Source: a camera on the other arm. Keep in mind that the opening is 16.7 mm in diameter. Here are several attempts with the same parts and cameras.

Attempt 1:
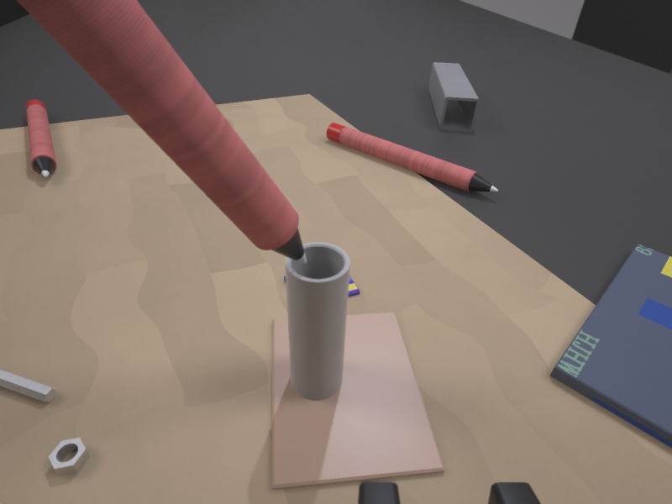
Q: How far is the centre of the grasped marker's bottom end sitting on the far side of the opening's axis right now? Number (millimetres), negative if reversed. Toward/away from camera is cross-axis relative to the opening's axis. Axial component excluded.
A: -2.4
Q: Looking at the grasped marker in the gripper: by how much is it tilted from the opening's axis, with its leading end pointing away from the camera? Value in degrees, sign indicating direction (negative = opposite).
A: 17
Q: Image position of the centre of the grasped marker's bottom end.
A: [304, 261]

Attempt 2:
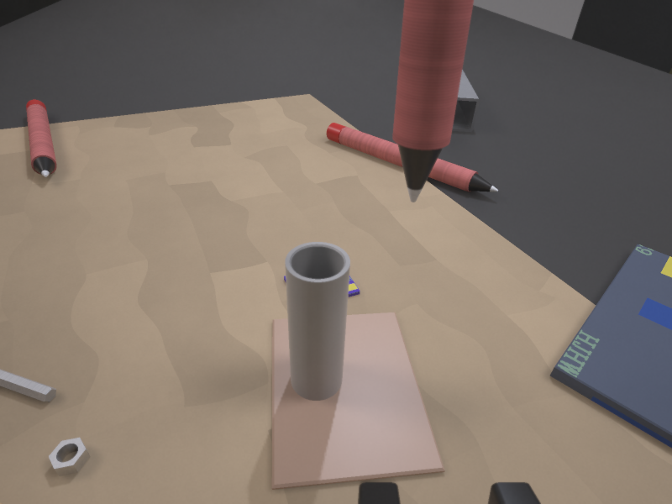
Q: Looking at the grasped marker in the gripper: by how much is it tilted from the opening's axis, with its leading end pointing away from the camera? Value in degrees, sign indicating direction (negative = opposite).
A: -1
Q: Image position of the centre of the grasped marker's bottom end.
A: [413, 201]

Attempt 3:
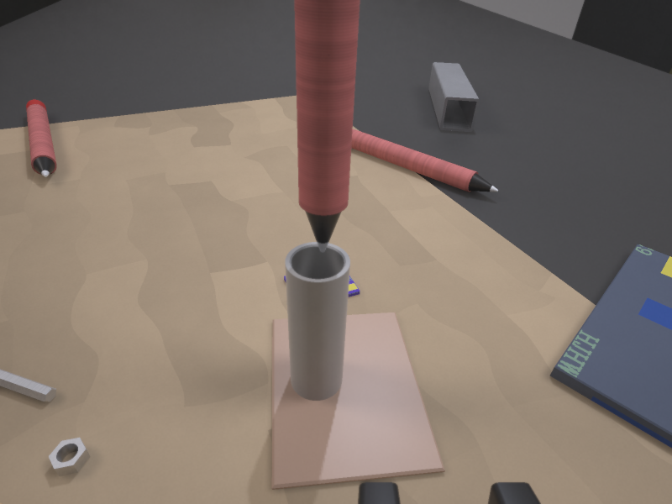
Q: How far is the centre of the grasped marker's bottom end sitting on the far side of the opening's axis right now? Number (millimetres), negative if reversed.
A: 4.9
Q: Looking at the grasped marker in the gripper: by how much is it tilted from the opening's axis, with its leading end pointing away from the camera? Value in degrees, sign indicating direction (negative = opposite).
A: 0
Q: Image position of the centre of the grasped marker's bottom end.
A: [322, 250]

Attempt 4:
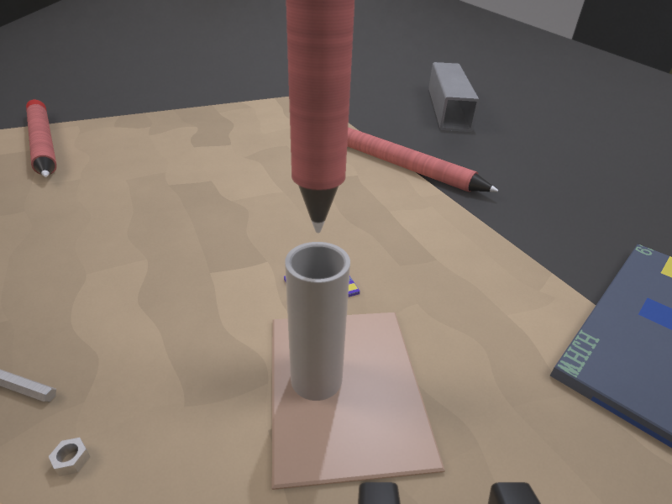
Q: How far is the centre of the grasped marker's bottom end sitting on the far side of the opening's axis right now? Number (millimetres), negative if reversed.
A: 0.0
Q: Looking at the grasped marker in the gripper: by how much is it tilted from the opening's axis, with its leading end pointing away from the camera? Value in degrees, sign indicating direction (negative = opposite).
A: 0
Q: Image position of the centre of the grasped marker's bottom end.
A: [318, 231]
